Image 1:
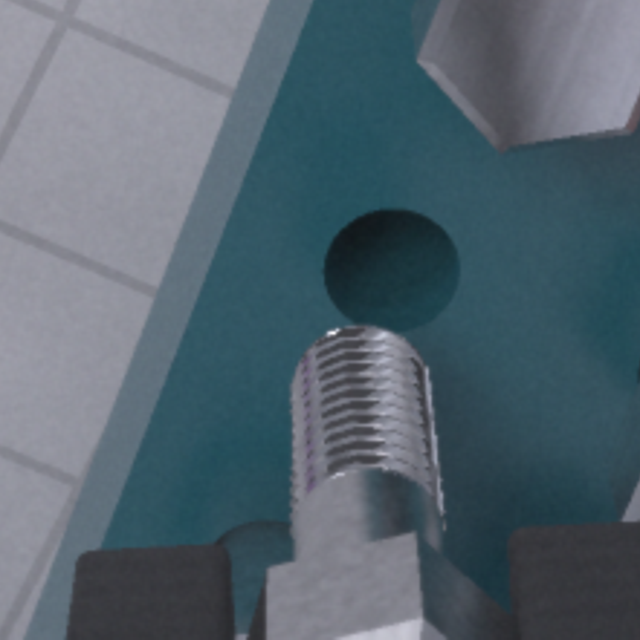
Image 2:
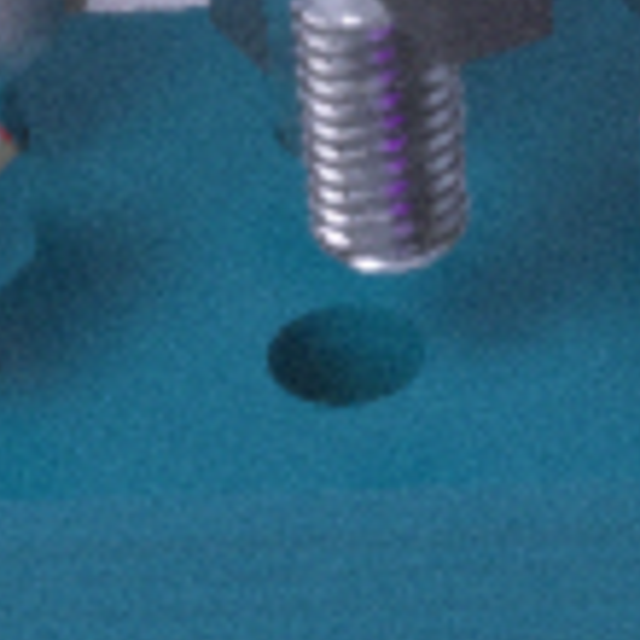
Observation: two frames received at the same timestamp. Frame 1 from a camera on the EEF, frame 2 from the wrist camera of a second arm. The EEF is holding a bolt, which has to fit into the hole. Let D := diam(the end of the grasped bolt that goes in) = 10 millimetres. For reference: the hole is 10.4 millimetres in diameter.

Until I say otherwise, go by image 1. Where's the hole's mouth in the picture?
(391, 271)

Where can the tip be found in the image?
(360, 383)

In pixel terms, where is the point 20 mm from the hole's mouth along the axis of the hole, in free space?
(403, 415)

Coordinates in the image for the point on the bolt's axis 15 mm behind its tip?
(366, 504)

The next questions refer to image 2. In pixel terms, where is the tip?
(390, 227)

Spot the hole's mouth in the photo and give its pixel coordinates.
(346, 354)

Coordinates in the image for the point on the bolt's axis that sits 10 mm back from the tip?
(380, 95)

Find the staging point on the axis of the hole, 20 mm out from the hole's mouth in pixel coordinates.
(324, 100)

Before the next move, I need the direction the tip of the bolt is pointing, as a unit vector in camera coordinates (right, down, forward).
[0.12, 0.81, 0.58]

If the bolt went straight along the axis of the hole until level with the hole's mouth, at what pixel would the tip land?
(400, 368)

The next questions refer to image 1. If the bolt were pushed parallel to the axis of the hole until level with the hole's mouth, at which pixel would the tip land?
(356, 303)

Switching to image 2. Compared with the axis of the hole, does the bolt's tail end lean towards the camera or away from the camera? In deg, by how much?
0.0°

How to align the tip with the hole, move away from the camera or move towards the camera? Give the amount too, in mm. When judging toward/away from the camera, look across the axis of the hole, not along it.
1.8 mm away

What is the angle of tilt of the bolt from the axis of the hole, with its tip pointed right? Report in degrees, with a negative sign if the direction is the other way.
0.0

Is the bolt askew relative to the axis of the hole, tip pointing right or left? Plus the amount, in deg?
0.0°
